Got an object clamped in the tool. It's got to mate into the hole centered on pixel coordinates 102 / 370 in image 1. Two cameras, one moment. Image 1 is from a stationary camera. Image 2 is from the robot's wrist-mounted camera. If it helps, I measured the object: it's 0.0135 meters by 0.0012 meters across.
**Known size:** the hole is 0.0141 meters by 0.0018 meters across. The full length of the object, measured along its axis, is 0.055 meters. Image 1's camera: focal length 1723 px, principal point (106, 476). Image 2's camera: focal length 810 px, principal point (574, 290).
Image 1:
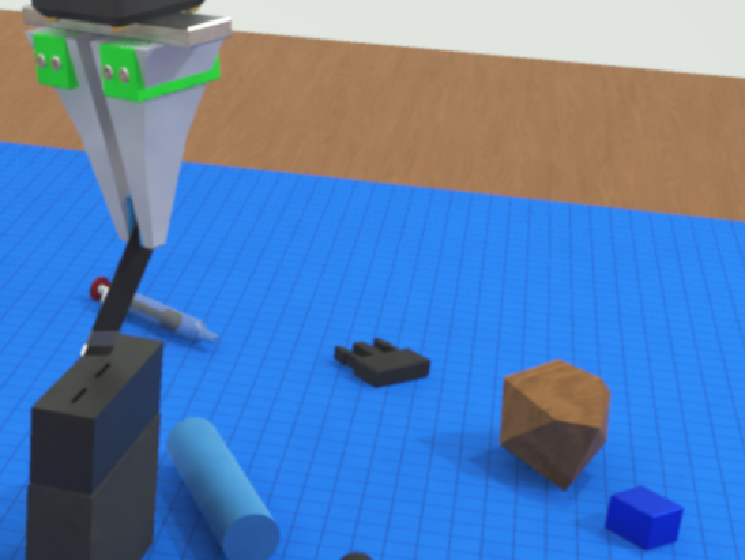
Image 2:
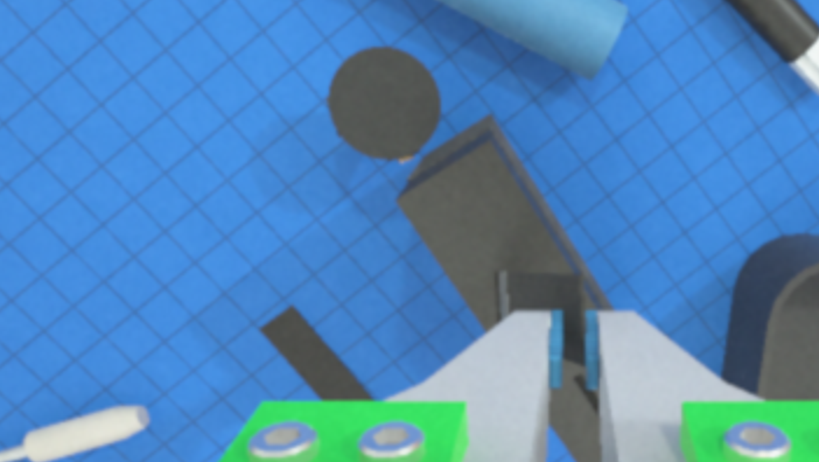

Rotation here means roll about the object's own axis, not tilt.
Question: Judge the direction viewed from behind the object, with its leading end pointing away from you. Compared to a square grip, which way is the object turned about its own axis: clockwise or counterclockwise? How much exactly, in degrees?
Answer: counterclockwise, 3 deg
